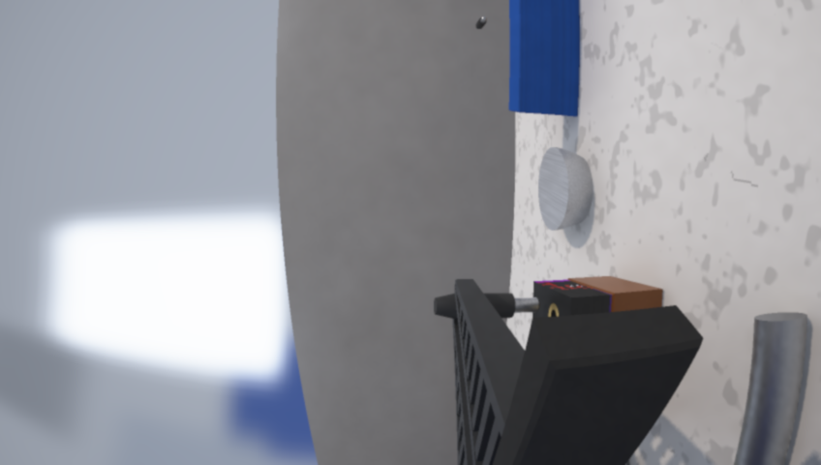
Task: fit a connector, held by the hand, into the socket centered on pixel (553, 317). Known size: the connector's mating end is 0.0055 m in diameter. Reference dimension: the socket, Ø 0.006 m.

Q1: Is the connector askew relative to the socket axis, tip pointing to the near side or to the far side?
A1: Far side

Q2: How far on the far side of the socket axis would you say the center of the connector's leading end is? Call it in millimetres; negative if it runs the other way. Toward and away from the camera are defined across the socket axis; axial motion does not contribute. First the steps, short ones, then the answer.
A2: Tip at x=537, y=304, socket at x=553, y=317
Gap along the axis ≈ 3.7 mm
Pushed straight in, it lands at x=546, y=304
Its miss has a component of 6.5 px to the far side
Scale that way ≈ 0.96 px/mm
Offset = 6.5 / 0.96 = 6.8 mm
Answer: 6.8

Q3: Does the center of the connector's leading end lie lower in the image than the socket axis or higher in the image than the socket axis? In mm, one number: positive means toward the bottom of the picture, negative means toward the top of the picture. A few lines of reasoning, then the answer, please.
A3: Tip at x=537, y=304, socket at x=553, y=317
Gap along the axis ≈ 3.7 mm
Pushed straight in, it lands at x=546, y=304
Its miss has a component of 13.7 px toward the top of the picture
Scale that way ≈ 2.7 px/mm
Offset = 13.7 / 2.7 = 5.1 mm
Answer: -5.1

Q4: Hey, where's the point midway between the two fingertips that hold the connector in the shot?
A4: x=462, y=301

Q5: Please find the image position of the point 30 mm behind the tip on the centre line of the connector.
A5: x=460, y=306

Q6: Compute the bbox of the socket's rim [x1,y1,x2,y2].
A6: [550, 309, 556, 325]

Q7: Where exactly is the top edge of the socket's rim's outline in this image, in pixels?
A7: x=553, y=309

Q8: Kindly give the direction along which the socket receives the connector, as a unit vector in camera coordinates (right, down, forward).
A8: [1.00, -0.01, 0.00]

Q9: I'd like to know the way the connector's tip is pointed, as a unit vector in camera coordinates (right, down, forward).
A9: [0.99, 0.04, 0.11]

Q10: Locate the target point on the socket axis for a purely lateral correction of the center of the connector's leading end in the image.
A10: x=544, y=318

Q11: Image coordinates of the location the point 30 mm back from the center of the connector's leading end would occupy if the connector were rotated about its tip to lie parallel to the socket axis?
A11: x=459, y=308

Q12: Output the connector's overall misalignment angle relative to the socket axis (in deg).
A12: 7°
